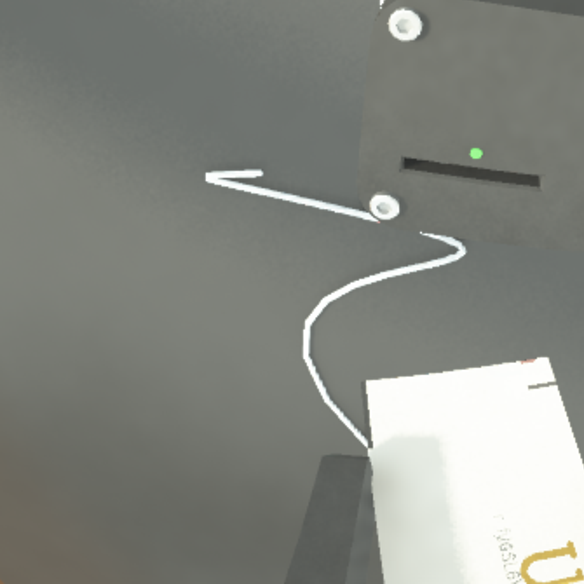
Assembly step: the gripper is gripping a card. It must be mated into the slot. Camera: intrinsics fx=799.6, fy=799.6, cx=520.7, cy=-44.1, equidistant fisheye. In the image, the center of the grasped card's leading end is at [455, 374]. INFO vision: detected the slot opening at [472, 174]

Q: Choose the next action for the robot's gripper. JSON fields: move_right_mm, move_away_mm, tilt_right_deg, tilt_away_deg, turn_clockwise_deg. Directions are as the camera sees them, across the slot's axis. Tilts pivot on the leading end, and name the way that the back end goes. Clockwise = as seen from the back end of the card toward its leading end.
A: {"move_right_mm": 0.7, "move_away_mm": -1.9, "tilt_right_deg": -12, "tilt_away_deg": -5, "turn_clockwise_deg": 10}

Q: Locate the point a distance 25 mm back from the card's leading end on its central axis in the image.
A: [492, 543]

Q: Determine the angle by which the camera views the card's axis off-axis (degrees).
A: 53°

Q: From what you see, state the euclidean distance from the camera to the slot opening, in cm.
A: 14.1 cm

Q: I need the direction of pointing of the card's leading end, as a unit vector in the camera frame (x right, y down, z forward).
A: [-0.21, -0.38, 0.90]

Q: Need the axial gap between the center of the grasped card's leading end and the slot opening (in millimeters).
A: 46.3 mm

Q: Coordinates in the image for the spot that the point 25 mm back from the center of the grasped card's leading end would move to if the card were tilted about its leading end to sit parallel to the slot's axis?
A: [445, 535]

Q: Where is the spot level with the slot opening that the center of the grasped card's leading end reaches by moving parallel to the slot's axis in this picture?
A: [467, 183]

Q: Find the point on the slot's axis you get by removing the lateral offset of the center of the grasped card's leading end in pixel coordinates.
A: [461, 365]

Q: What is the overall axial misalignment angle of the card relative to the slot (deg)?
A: 13°
